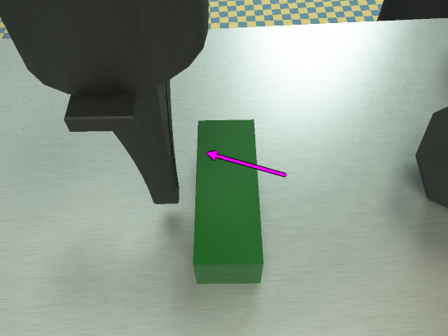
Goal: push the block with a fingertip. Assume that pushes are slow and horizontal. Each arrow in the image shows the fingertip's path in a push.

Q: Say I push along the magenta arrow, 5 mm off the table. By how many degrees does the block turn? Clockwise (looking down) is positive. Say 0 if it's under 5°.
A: -35
